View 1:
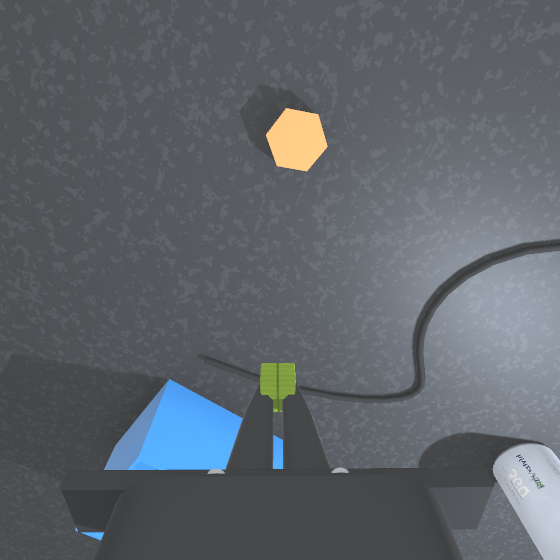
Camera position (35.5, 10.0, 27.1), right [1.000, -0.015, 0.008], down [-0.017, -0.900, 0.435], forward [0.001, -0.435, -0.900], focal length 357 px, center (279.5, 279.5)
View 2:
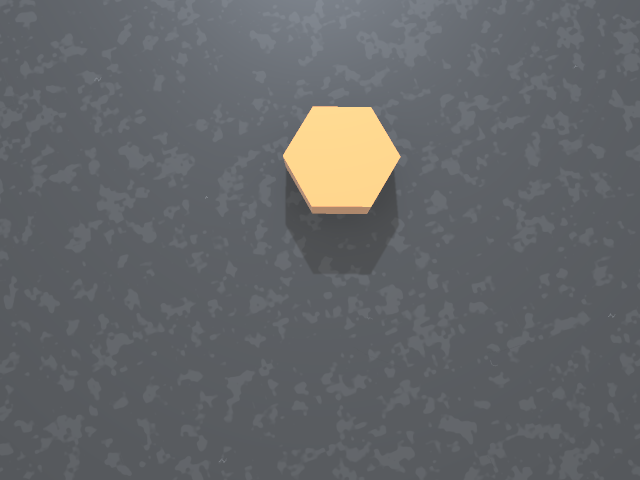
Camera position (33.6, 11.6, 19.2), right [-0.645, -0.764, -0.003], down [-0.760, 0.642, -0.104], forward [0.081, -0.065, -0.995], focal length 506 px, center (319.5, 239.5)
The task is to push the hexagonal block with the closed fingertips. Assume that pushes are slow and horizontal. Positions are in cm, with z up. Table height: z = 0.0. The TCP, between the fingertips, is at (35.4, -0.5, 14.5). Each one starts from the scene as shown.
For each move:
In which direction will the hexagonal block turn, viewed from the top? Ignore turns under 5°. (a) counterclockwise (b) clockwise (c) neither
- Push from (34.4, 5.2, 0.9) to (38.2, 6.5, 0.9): a
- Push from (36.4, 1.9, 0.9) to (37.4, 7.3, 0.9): a
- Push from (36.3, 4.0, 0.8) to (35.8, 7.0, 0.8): b
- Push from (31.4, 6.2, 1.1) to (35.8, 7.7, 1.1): c
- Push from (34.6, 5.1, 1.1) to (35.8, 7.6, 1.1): b
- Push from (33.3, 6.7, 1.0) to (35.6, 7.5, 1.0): c
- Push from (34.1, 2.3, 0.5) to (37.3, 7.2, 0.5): a
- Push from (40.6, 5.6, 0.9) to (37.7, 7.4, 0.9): c
